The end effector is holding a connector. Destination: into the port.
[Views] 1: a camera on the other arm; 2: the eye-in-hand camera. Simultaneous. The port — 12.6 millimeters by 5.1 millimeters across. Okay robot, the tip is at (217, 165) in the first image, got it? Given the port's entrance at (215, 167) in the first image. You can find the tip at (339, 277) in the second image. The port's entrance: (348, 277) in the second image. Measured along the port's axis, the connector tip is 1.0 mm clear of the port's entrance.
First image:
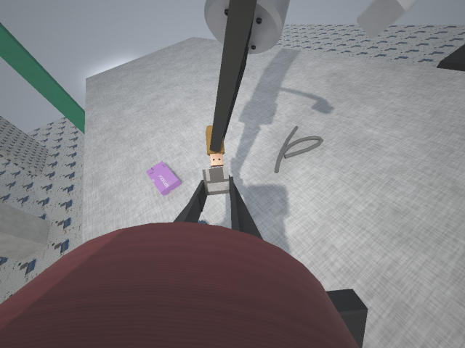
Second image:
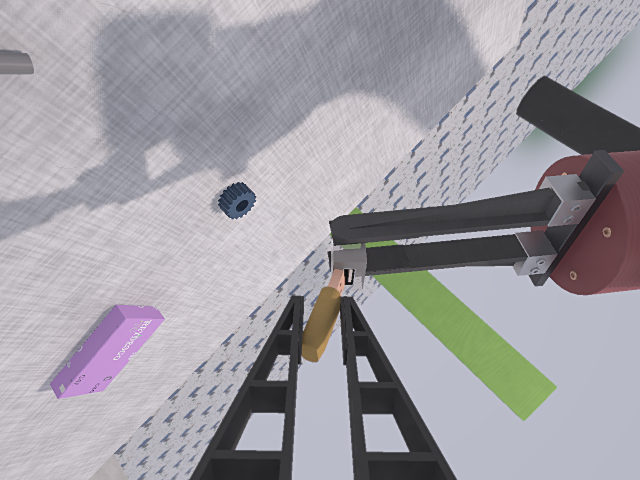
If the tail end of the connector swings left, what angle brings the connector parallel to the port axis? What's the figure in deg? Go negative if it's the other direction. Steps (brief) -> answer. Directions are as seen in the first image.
Tip at (217, 165)
10 mm back along its center line: (216, 156)
If it were straight, that would be at (215, 155)
The difference has a component of 0.4 px right
At about 1.05 px/mm, that's 0.4 / 1.05 = 0.4 mm
Its tail end leans asin(0.4 / 10) = 2° that way, so its tip points left
Answer: 2
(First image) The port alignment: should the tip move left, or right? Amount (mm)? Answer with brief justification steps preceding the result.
Tip at (217, 165), port at (215, 167)
Gap along the axis ≈ 1.0 mm
Pushed straight in, it lands at (217, 166)
Its miss has a component of 1.6 px right
Scale that way ≈ 1.06 px/mm
Offset = 1.6 / 1.06 = 1.5 mm
Answer: 1.5 mm left
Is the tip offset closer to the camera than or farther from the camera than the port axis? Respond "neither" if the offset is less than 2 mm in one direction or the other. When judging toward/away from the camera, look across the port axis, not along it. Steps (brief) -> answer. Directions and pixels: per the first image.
The first image: tip at (217, 165), port at (215, 167)
The second image: tip at (339, 277), port at (348, 277)
Let g be the gap along the axis, d the offset away from the first image's camera, and s the offset to the right in the first image
s ≈ 1.5 mm
In the first image it looks 1.3 mm out along the axis: 1.0 g + 0.07 d = 1.3
In the second image it looks -4.0 mm across the axis (right is positive): -1.0 d = -4.0
Solving: g = 1.0 mm, d = 4.0 mm
Answer: farther
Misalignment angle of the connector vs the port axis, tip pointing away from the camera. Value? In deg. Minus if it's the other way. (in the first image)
-19
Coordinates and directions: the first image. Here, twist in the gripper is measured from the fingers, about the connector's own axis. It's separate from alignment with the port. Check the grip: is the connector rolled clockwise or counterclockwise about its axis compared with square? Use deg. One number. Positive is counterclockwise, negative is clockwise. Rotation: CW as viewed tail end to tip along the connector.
5
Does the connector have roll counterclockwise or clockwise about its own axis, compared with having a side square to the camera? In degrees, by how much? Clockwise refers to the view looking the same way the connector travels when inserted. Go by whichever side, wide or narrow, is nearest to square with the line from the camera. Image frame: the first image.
Hard to tell from this view: probably between 31° clockwise and 6° counterclockwise. I'd look again from closer, or from another side.
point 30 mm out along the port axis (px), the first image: (211, 134)
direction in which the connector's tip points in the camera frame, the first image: [0.10, 0.97, -0.21]
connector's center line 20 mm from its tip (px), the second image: (325, 312)
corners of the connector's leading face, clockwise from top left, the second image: (334, 268), (344, 270), (344, 286), (335, 284)
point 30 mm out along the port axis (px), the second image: (351, 334)
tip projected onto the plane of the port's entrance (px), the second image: (339, 275)
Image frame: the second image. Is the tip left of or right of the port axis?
left
